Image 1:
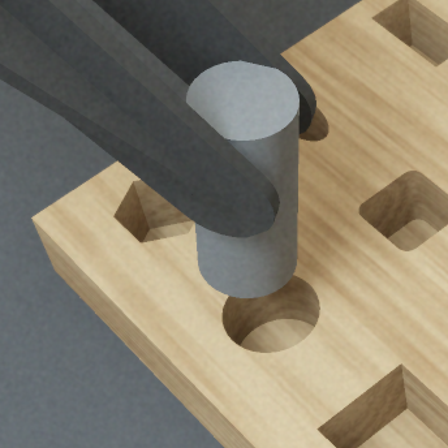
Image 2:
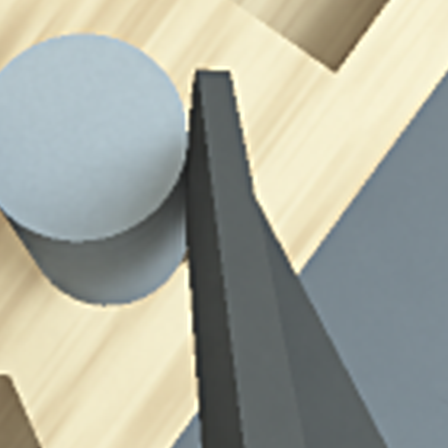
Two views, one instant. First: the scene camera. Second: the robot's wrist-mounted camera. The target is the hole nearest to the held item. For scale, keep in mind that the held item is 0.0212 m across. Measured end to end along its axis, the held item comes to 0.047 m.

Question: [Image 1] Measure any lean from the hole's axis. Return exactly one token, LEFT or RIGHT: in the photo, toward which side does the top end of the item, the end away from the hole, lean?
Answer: RIGHT
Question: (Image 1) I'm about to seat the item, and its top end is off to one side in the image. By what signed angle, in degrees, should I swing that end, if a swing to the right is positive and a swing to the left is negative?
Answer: -8.2°
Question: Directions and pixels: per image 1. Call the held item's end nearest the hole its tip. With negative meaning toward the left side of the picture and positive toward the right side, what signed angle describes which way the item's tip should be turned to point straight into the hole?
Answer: +8.2°
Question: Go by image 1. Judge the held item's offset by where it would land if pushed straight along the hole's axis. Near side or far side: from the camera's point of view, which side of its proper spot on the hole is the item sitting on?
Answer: Far side
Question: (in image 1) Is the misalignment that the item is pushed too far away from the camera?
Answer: Yes
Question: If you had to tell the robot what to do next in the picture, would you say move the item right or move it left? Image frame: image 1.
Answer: I'd say move it right.
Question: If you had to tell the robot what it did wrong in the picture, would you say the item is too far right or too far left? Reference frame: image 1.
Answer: I'd say it's too far left.
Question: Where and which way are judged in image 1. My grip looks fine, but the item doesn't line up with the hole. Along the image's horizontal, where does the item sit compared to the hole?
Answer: To the left of it.
